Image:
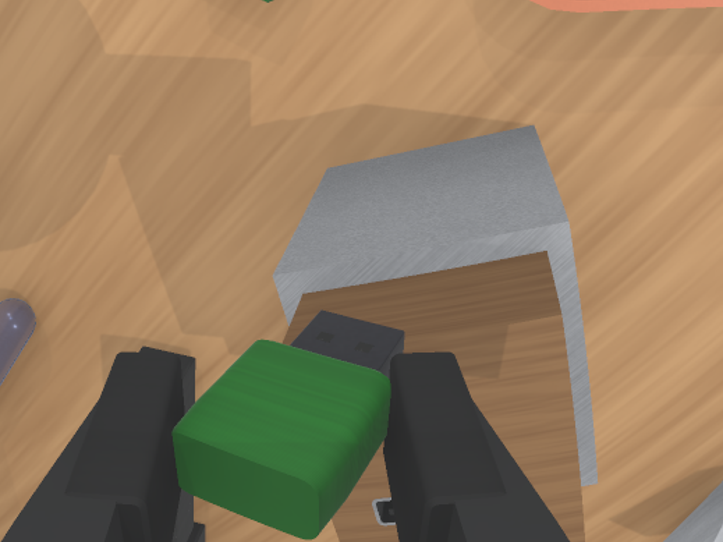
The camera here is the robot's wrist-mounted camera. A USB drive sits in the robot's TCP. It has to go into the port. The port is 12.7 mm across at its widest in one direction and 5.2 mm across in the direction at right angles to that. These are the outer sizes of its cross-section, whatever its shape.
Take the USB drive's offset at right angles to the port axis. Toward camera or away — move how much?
35 mm away from the camera.
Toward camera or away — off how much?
35 mm toward the camera.
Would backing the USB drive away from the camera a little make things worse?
No
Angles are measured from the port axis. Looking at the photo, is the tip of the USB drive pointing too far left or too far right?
It's pointing too far right.
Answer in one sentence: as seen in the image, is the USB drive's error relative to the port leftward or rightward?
Its error is leftward.
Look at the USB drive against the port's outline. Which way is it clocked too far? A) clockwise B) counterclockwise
A
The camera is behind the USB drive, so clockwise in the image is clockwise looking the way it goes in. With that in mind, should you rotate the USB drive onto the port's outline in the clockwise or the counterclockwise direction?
Rotate it in the counterclockwise direction.
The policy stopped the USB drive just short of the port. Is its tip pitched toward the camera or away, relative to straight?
Its tip is pitched toward the camera.
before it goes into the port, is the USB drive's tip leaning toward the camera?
yes
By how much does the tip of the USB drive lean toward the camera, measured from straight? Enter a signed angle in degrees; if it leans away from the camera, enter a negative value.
4°
